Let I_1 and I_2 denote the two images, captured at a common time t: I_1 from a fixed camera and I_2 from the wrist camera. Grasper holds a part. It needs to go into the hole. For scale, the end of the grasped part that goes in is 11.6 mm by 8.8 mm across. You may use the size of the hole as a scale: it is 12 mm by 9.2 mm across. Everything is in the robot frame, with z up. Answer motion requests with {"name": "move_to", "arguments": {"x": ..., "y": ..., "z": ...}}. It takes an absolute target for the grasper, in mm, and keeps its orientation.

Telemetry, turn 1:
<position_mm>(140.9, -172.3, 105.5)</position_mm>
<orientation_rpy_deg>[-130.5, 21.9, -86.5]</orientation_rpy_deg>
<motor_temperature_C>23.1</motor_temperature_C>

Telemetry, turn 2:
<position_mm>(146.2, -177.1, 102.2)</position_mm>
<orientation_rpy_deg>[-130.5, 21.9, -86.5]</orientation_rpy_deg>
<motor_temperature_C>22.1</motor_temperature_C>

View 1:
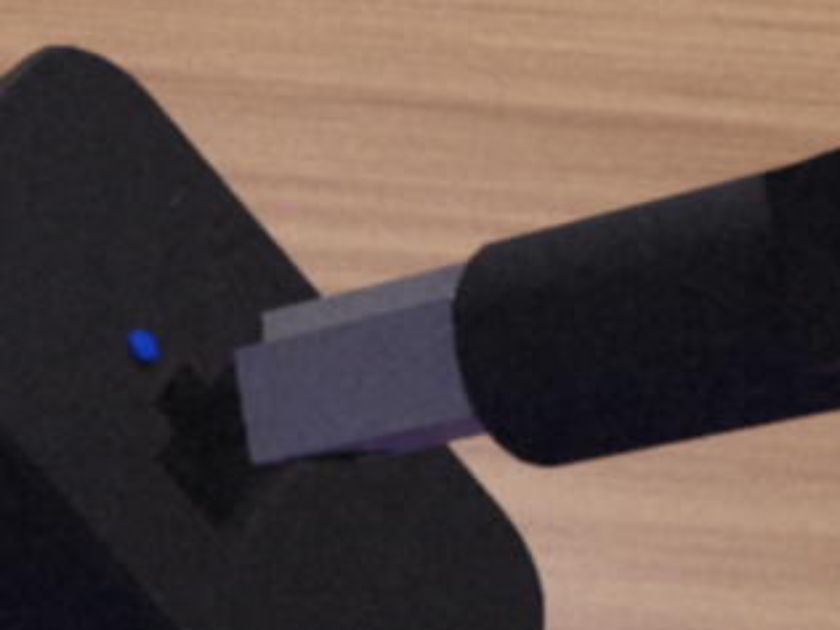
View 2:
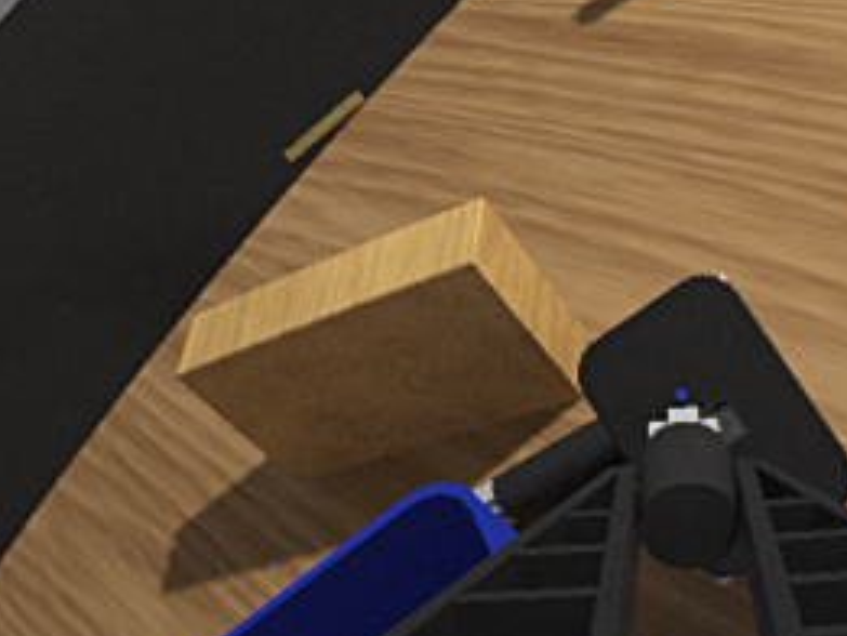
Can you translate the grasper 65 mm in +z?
{"name": "move_to", "arguments": {"x": 146.2, "y": -177.1, "z": 167.2}}

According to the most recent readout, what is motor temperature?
22.1 C

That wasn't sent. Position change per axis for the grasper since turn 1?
(5.3, -4.8, -3.3)
